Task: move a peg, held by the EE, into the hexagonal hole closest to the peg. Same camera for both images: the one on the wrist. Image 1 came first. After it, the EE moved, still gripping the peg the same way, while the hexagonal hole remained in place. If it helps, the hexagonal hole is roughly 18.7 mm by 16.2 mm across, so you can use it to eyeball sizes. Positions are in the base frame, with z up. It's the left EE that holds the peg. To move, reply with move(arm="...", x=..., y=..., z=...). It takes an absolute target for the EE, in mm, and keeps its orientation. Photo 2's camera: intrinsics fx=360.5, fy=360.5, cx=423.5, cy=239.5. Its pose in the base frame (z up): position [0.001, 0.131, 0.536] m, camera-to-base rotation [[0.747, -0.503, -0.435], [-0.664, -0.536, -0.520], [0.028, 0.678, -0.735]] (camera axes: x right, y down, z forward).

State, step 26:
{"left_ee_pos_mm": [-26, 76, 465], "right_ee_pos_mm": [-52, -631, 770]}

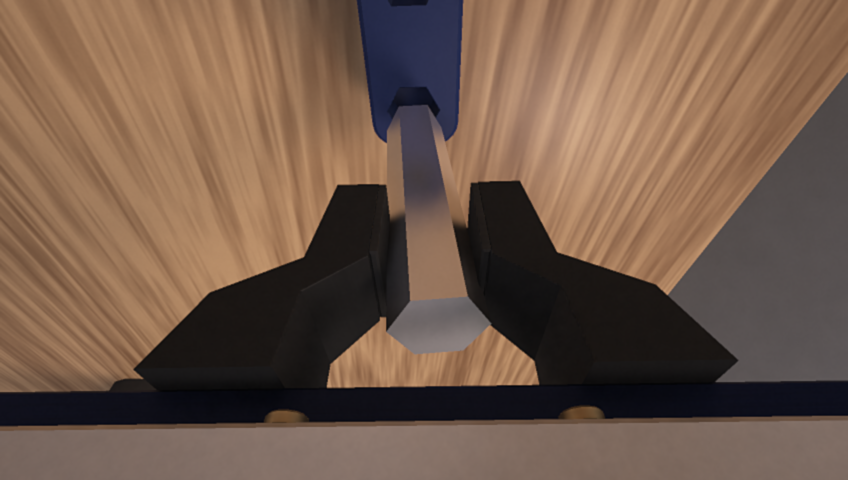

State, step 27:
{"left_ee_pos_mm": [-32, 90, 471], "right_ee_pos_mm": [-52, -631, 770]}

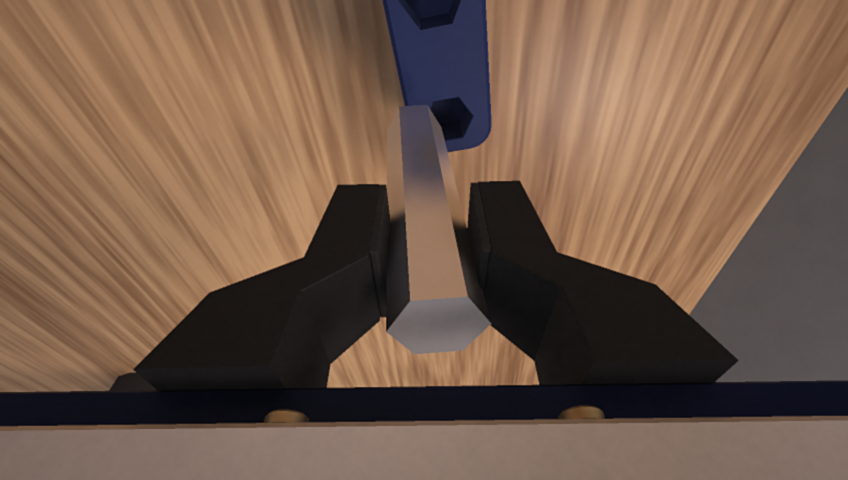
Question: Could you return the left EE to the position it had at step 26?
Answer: move(arm="left", x=-26, y=76, z=465)
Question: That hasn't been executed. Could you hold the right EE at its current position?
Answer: move(arm="right", x=-52, y=-631, z=770)
